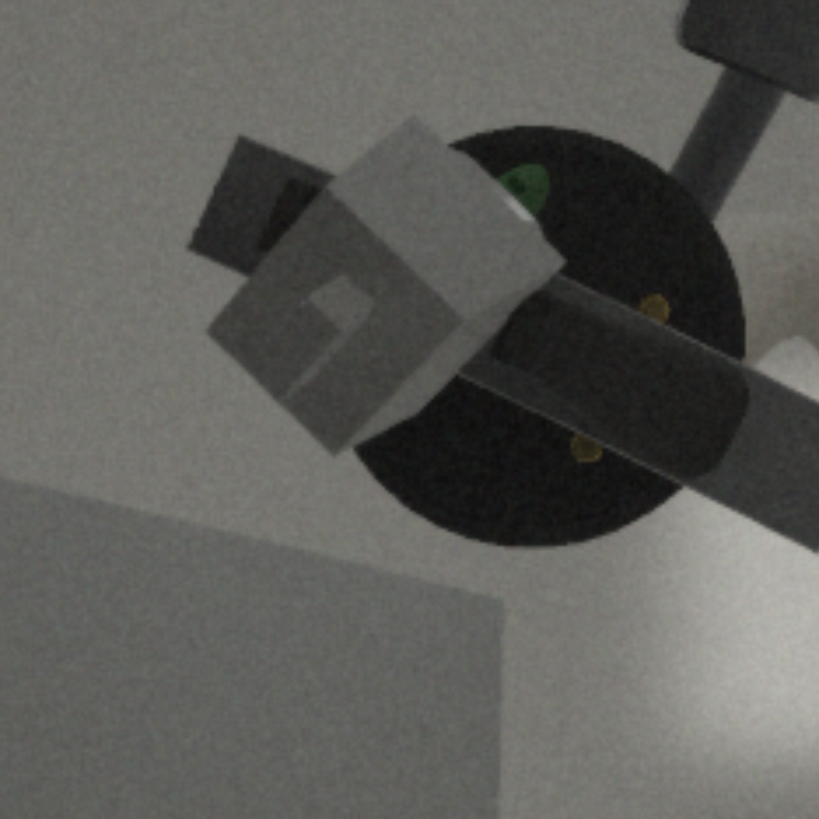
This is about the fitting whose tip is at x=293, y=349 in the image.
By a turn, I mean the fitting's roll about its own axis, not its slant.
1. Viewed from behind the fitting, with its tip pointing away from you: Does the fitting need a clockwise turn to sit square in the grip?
Yes
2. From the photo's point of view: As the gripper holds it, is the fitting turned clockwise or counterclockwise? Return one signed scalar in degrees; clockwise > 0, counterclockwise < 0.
21.4
